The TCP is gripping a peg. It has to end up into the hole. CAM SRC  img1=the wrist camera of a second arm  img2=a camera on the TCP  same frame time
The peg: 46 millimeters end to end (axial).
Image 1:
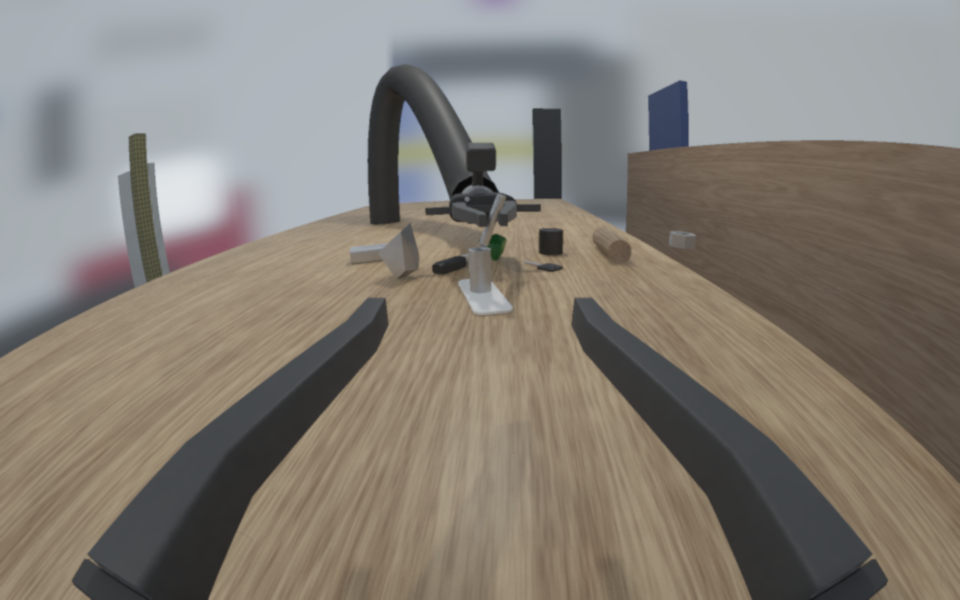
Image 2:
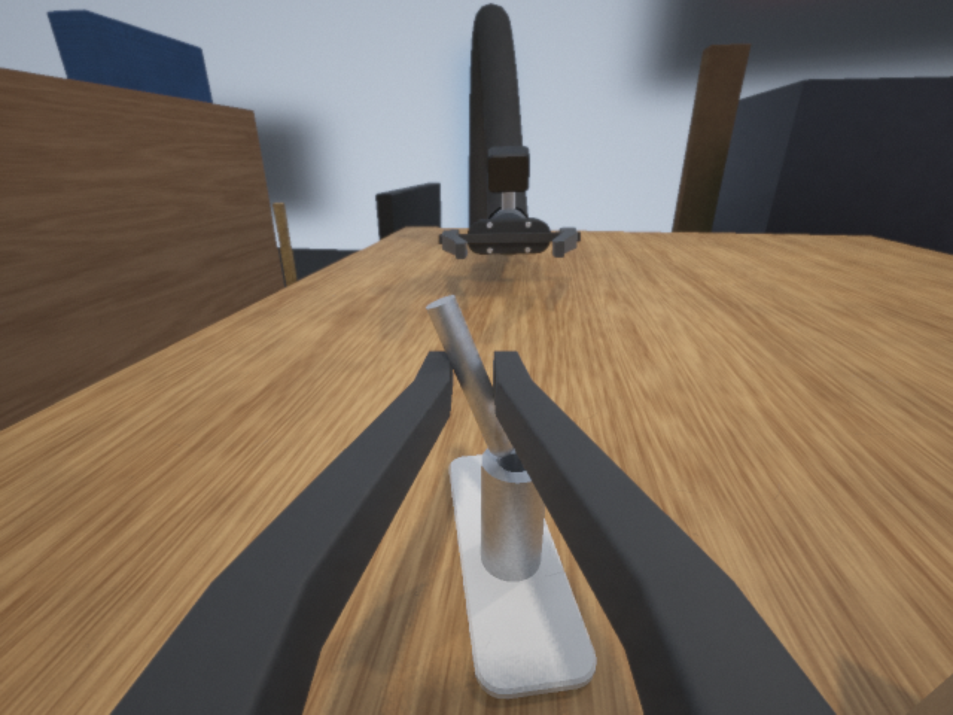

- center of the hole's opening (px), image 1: (479, 249)
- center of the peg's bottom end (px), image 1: (482, 246)
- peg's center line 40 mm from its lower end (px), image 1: (499, 201)
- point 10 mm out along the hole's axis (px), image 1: (479, 237)
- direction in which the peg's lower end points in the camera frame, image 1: [-0.34, 0.88, 0.33]
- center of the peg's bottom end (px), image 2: (505, 453)
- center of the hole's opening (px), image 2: (515, 460)
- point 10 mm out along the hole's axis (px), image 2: (516, 429)
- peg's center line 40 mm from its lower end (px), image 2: (449, 323)
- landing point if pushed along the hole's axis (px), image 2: (505, 460)
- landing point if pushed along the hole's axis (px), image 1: (482, 249)
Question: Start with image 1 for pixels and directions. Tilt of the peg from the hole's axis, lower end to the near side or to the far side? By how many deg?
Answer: far side, 2°
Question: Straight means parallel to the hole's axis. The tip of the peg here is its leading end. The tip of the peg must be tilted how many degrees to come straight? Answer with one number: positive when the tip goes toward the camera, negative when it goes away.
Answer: +2°
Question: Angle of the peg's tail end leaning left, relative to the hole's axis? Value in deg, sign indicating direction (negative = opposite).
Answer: -22
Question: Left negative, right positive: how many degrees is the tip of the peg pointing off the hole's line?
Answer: -22°
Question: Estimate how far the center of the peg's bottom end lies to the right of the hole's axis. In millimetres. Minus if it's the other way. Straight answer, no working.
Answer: 3
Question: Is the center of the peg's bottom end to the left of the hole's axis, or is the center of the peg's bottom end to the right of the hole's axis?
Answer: right
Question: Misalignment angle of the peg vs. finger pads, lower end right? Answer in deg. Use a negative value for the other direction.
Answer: -22
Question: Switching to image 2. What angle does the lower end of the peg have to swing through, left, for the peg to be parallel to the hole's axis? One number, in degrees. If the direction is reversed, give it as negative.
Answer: 22
